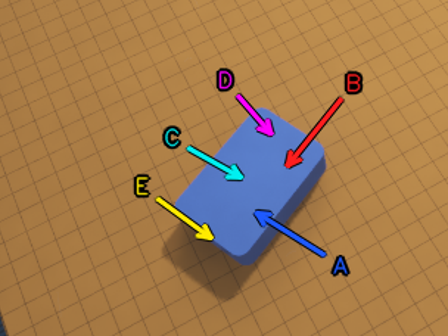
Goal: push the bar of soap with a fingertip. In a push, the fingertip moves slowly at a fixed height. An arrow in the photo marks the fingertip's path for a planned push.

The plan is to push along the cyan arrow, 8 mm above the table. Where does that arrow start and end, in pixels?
From (189, 148) to (240, 177)

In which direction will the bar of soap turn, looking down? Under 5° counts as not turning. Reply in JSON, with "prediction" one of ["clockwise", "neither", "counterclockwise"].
{"prediction": "neither"}
